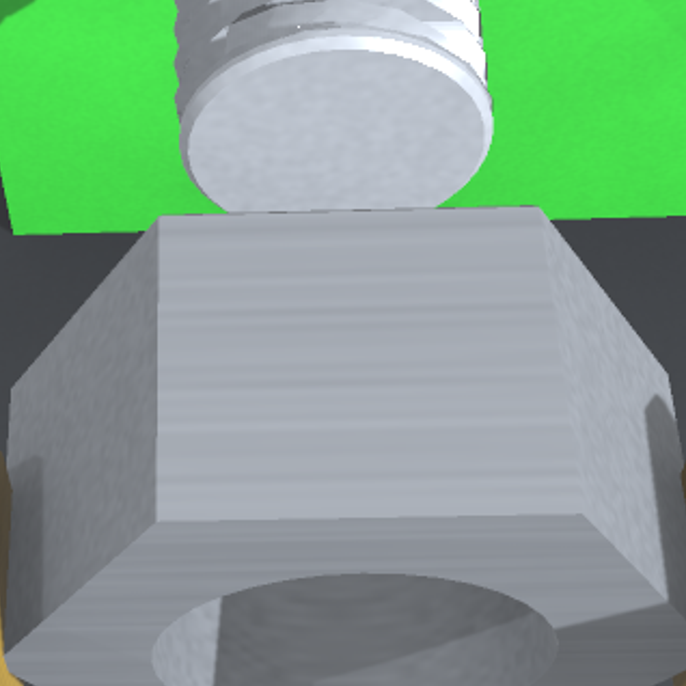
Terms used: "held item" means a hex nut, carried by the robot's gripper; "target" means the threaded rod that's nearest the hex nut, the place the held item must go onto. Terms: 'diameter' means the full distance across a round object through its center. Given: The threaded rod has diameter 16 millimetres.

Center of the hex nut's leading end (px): [336, 375]
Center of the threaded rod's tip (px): [335, 149]
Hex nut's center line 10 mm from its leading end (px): [348, 578]
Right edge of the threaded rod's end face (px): [484, 138]
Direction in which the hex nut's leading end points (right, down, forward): [0.00, -0.84, 0.55]
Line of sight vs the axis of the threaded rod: 51°
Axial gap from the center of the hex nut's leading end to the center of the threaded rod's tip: 12.7 mm
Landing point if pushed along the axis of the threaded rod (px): [322, 156]
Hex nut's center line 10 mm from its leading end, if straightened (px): [349, 578]

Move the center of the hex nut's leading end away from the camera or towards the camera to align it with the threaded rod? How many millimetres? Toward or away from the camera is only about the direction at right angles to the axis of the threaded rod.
0.5 mm towards

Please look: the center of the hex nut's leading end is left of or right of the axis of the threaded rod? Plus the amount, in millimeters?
0.7 mm left

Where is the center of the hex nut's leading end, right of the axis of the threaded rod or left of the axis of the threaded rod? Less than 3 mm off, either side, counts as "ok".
ok
